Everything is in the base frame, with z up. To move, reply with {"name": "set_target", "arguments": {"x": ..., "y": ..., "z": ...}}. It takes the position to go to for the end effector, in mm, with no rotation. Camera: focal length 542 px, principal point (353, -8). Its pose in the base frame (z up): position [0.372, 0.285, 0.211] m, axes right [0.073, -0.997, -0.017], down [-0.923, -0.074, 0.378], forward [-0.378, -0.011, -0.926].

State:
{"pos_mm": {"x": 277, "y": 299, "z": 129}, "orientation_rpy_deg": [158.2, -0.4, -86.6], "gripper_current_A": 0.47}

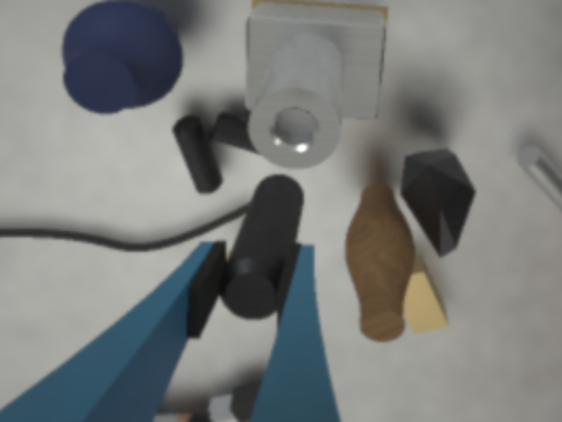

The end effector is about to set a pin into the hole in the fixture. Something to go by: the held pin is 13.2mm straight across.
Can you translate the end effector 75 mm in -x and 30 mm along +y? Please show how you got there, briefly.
Now at {"x": 277, "y": 299, "z": 129}
Move by {"x": -75, "y": 30, "z": 0}
x: 277 - 75 = 202
y: 299 + 30 = 329
z: 129 + 0 = 129
=> {"name": "set_target", "arguments": {"x": 202, "y": 329, "z": 129}}
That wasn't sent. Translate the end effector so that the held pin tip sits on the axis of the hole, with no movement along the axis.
{"name": "set_target", "arguments": {"x": 276, "y": 299, "z": 129}}
